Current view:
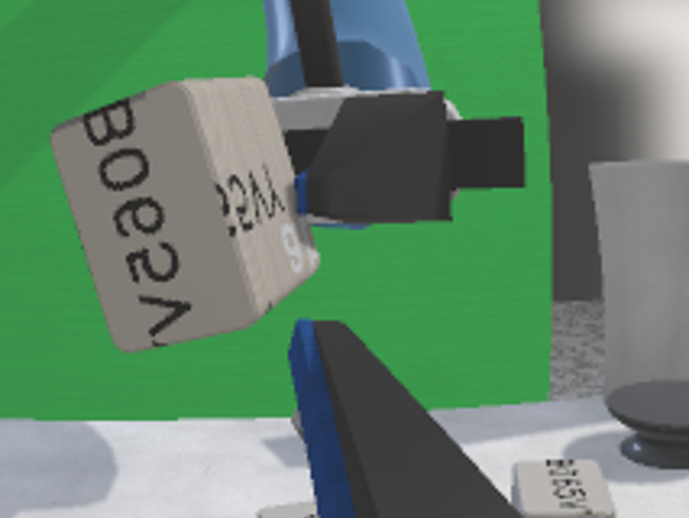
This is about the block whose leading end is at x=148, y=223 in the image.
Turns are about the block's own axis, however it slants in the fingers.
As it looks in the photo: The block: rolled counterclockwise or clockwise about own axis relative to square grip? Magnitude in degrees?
counterclockwise, 13.6 degrees

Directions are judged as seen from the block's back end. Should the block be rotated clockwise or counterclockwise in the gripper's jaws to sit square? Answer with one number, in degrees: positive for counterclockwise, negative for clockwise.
13.6

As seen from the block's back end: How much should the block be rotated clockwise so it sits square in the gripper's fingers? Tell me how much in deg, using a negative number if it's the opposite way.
-13.6

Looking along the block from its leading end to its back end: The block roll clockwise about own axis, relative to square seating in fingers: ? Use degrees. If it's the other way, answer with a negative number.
-13.6
